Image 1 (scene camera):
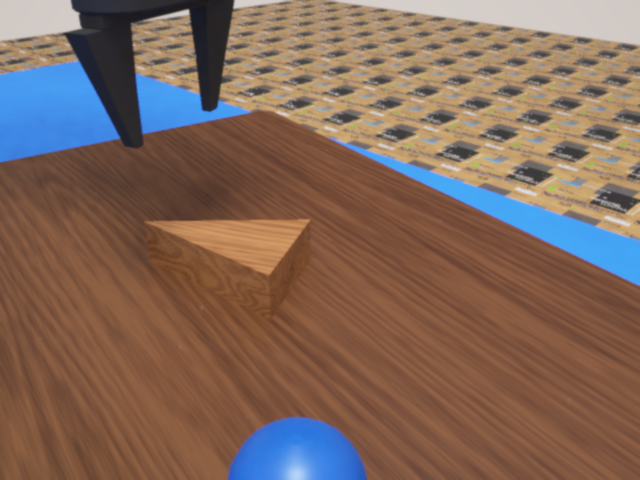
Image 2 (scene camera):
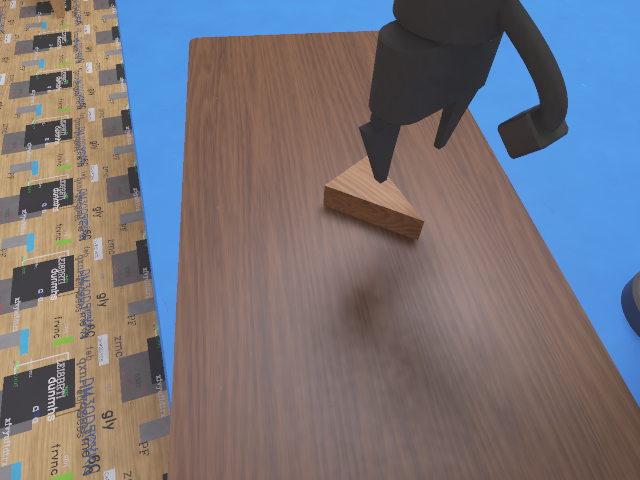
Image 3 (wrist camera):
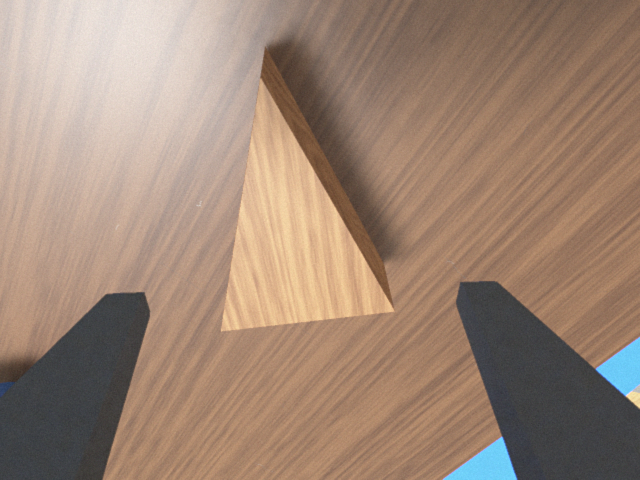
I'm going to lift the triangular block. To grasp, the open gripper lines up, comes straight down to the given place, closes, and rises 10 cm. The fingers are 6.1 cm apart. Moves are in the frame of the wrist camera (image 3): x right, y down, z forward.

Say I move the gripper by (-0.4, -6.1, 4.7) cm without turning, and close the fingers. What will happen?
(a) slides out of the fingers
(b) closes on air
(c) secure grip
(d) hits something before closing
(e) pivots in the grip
c

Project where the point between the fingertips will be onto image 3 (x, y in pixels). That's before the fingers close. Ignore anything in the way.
(296, 67)

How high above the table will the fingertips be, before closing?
1.1 cm

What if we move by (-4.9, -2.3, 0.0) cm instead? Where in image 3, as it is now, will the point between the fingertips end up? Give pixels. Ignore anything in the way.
(56, 178)

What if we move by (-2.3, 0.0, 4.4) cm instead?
(229, 279)
